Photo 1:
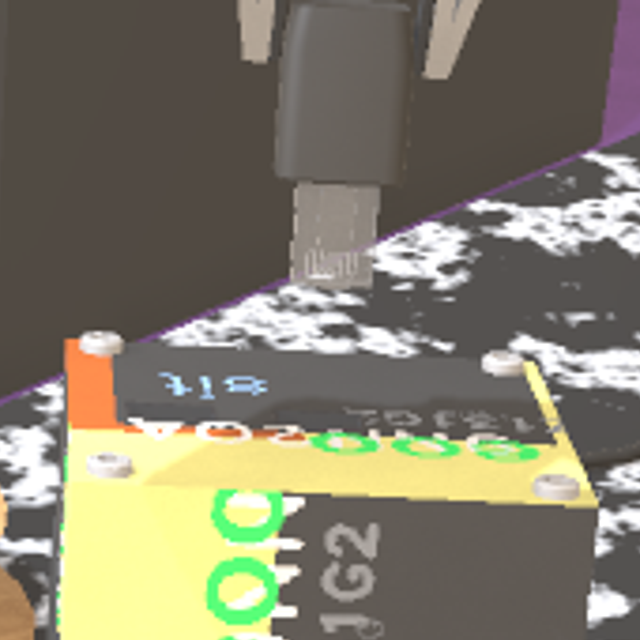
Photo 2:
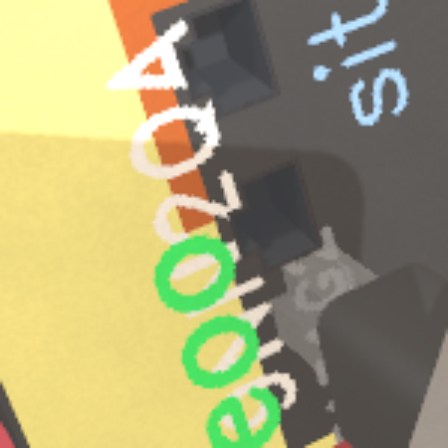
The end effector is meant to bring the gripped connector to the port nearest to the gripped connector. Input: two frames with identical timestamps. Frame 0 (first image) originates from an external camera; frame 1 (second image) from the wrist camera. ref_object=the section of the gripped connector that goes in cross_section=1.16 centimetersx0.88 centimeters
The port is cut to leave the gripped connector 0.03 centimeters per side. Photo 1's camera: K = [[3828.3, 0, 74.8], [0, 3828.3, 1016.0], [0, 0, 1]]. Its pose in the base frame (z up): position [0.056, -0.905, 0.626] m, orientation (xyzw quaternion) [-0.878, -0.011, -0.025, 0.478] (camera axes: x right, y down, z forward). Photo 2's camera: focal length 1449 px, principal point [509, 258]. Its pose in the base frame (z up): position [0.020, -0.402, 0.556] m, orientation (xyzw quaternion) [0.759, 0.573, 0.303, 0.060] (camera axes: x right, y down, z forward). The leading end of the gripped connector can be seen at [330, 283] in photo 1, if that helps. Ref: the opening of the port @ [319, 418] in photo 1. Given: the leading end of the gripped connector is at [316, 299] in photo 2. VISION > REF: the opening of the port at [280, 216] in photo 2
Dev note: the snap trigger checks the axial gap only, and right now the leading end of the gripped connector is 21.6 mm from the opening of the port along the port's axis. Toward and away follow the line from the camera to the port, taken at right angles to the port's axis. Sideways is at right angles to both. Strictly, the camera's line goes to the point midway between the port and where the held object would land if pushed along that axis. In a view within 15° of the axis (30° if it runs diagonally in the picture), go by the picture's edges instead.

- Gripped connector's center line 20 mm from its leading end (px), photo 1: [341, 142]
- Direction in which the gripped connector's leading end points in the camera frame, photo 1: [-0.05, 0.94, 0.35]
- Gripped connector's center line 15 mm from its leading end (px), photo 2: [384, 352]
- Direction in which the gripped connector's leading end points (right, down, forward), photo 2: [-0.58, -0.36, 0.74]
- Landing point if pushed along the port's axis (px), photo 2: [244, 228]
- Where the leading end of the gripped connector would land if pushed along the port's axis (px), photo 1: [318, 427]

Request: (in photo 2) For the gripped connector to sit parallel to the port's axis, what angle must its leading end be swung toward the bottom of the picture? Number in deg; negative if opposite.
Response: -4

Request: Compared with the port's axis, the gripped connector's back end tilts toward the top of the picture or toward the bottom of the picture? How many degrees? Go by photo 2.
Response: 4° up

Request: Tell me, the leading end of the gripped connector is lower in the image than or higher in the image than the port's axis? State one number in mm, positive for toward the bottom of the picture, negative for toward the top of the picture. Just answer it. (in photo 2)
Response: 4.1

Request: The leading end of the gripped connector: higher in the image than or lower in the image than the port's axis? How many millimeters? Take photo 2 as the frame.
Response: 4.1 mm lower

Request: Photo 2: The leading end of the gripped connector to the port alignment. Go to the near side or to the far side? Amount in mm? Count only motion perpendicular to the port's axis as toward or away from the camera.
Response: 2.5 mm to the far side

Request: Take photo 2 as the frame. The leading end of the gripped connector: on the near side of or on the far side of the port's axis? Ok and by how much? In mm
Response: 2.5 mm to the near side
